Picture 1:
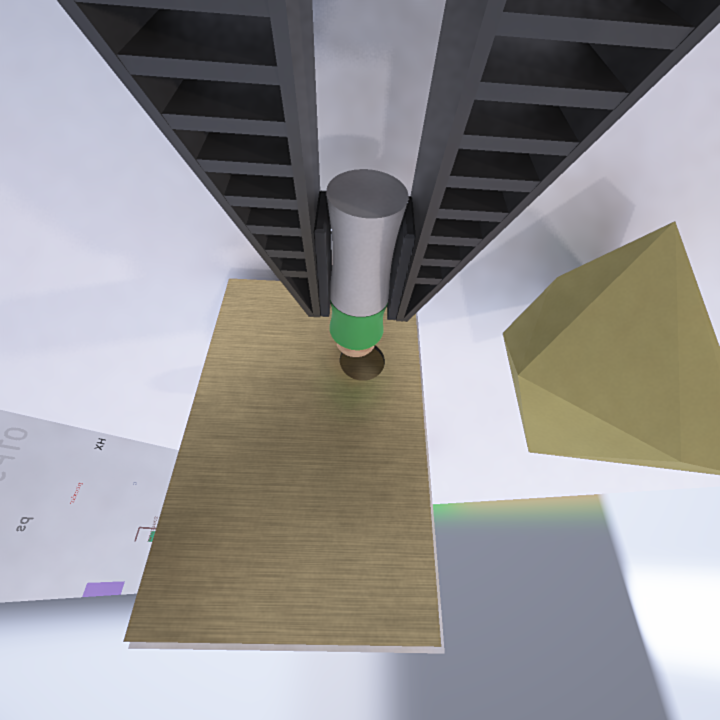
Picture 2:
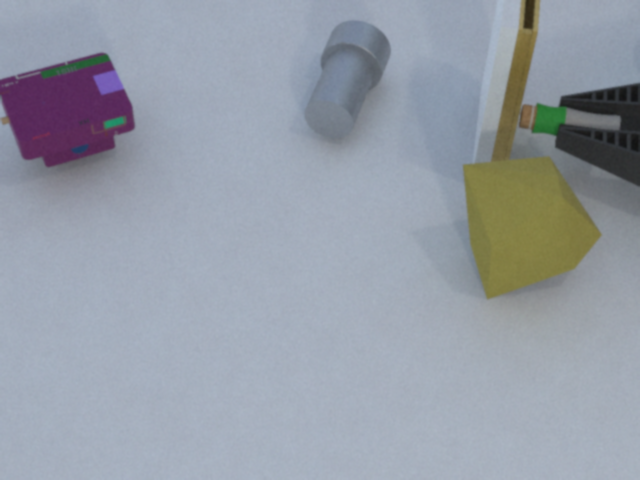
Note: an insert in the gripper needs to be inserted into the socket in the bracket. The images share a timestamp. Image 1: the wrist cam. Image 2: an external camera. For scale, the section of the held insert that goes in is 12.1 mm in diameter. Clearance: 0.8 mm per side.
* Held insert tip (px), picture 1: x=355, y=340
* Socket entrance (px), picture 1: x=362, y=360
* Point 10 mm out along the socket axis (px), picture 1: x=364, y=342
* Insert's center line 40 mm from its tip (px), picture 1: x=364, y=228
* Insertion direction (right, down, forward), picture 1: [-0.05, 0.50, 0.87]
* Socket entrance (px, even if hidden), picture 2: x=516, y=111
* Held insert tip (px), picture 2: x=521, y=115
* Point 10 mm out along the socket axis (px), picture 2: x=536, y=114
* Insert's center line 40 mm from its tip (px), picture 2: x=601, y=128
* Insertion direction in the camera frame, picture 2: [-0.99, -0.14, 0.09]
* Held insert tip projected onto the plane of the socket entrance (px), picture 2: x=515, y=115
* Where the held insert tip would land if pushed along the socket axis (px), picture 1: x=355, y=346

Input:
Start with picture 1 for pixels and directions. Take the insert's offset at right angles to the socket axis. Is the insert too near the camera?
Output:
No

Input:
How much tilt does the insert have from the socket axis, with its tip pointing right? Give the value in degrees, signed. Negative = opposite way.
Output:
0

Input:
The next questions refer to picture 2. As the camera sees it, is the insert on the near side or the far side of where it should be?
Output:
the far side

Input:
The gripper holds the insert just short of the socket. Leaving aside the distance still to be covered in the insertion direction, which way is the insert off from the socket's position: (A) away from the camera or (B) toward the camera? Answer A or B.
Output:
A
